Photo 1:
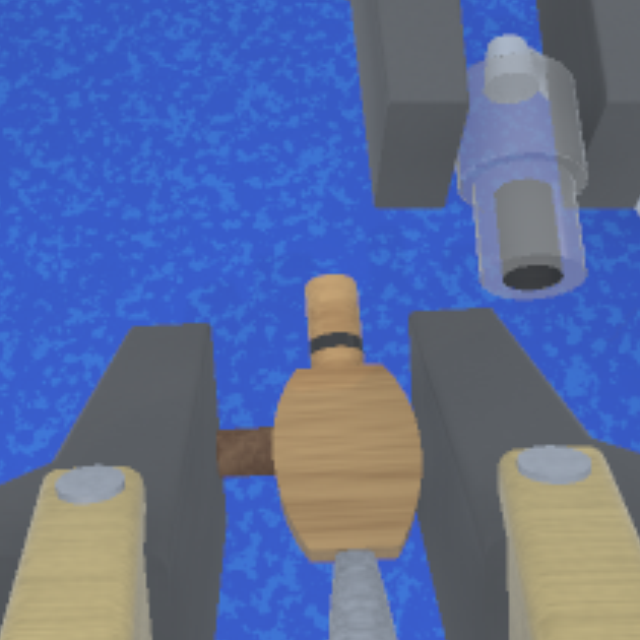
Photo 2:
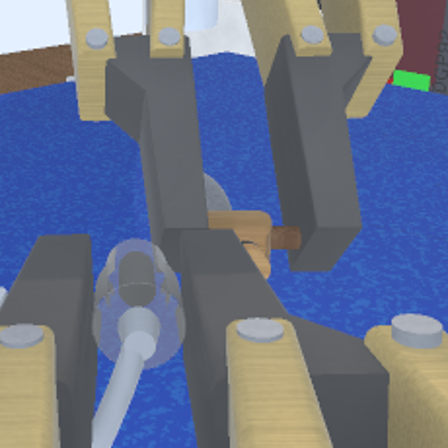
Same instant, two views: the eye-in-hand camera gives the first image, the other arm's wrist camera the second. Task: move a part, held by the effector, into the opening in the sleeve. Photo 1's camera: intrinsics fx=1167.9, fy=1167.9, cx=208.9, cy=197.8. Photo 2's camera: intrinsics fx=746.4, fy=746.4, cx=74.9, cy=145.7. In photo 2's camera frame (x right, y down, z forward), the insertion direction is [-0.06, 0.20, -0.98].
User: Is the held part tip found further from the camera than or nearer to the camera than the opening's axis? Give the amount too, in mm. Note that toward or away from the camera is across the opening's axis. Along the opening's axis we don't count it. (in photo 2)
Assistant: further, 5.7 mm
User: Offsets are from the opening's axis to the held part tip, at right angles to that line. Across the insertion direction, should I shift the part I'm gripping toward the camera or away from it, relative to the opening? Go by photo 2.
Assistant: I should shift it toward the camera.
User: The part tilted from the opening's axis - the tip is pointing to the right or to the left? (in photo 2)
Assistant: right
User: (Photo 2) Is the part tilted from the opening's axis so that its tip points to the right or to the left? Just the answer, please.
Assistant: right
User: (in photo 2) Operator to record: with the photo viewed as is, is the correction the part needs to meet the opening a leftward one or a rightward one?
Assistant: Leftward
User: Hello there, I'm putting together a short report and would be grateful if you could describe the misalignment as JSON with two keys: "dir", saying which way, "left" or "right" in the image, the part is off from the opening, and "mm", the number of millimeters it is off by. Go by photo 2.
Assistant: {"dir": "right", "mm": 20.2}
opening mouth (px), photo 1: [532, 278]
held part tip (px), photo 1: [330, 284]
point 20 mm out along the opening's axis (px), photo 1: [554, 466]
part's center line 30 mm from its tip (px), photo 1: [356, 575]
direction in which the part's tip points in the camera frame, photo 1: [-0.03, -0.87, 0.50]
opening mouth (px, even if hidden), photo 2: [136, 267]
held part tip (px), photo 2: [255, 270]
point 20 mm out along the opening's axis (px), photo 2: [134, 232]
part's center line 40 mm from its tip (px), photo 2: [214, 207]
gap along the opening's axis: 0.3 mm
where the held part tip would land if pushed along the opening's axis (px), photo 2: [256, 270]
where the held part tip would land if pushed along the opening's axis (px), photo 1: [330, 282]
